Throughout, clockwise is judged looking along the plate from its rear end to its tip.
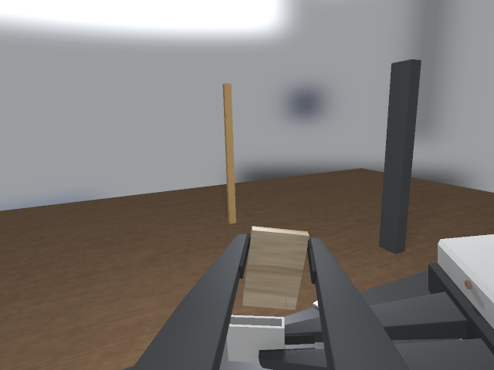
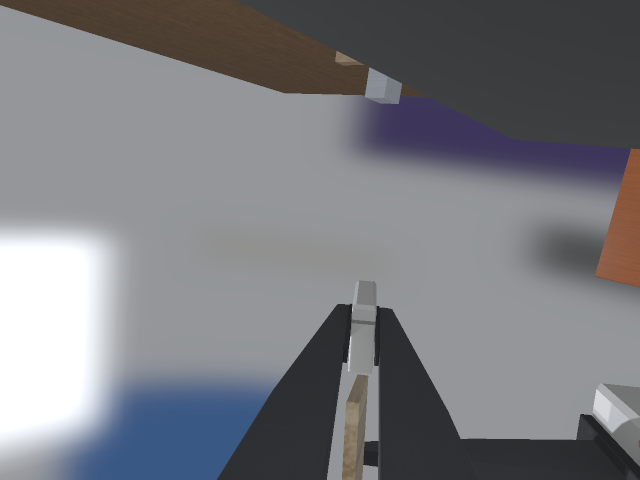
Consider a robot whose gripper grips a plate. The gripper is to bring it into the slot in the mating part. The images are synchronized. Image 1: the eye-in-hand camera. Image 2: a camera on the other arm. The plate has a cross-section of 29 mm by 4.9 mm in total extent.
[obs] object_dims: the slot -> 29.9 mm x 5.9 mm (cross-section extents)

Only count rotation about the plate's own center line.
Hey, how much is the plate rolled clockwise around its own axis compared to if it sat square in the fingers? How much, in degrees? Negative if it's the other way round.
-6
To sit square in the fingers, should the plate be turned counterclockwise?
no
